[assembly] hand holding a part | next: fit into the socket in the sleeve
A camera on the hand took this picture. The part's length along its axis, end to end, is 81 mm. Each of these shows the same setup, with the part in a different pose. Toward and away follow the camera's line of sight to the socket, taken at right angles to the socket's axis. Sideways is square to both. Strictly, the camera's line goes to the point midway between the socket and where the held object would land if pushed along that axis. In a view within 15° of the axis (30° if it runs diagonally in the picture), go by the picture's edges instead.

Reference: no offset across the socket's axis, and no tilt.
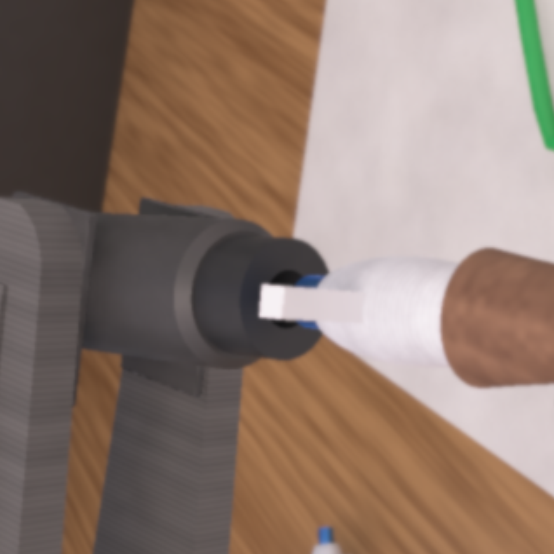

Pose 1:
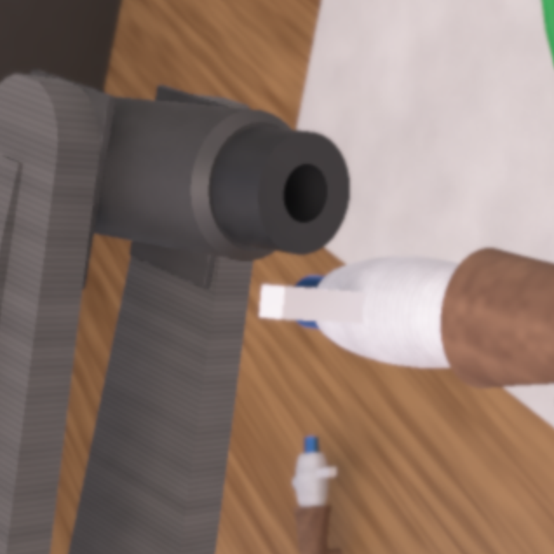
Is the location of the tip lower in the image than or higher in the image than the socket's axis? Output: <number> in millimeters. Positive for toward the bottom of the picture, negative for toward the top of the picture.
10
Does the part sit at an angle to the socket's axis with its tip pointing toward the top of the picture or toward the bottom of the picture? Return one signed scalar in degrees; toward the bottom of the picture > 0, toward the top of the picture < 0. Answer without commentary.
4
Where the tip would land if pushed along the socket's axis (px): (293, 298)

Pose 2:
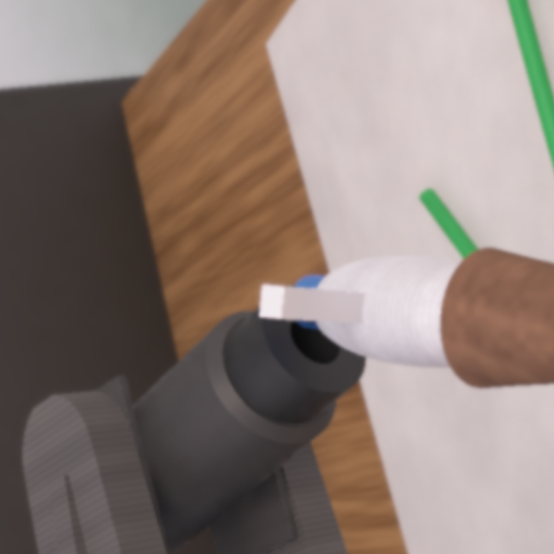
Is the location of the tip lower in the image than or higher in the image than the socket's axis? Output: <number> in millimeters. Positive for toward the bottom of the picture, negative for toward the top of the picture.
-3
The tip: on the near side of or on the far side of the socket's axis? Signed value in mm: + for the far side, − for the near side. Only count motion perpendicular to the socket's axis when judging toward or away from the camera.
-1
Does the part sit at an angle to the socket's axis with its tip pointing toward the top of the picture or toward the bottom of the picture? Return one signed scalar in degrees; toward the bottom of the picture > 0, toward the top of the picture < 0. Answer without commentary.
-31
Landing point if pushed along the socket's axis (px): (290, 318)

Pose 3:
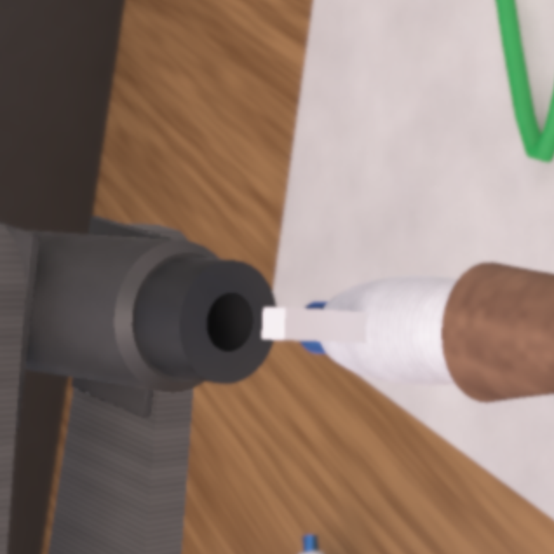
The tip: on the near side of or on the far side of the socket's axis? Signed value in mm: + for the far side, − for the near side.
5
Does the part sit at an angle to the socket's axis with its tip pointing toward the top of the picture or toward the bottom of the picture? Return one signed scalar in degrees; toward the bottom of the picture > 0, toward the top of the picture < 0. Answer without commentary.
3
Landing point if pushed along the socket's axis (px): (272, 322)

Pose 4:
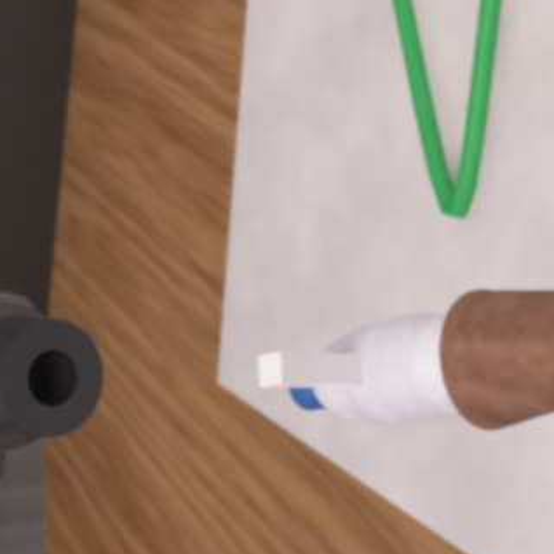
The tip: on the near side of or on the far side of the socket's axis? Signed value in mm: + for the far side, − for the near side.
10
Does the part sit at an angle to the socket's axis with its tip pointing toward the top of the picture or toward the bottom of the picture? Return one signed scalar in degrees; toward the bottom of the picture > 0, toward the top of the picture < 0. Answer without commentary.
7
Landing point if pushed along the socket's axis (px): (135, 378)

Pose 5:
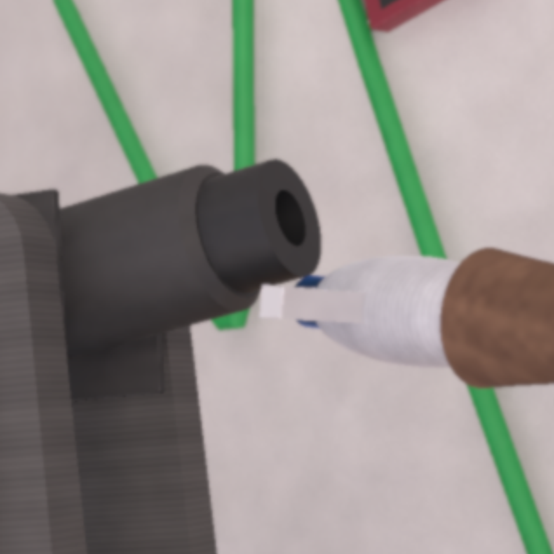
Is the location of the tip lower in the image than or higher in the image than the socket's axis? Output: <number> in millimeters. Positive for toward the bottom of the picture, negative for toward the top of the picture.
8
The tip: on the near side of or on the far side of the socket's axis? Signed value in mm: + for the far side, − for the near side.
-4
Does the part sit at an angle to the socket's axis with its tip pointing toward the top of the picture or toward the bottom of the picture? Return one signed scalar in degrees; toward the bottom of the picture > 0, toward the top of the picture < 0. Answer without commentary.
-13
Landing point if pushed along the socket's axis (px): (297, 304)

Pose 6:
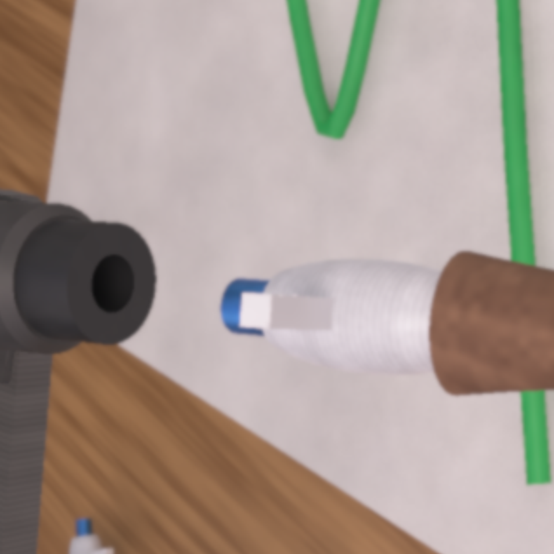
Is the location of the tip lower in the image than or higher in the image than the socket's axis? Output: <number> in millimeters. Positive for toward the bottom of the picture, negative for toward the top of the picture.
1
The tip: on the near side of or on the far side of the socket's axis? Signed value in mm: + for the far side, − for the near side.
-3
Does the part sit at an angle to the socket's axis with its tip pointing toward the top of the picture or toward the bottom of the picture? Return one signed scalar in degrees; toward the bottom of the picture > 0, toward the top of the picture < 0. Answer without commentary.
0
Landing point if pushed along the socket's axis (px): (86, 292)
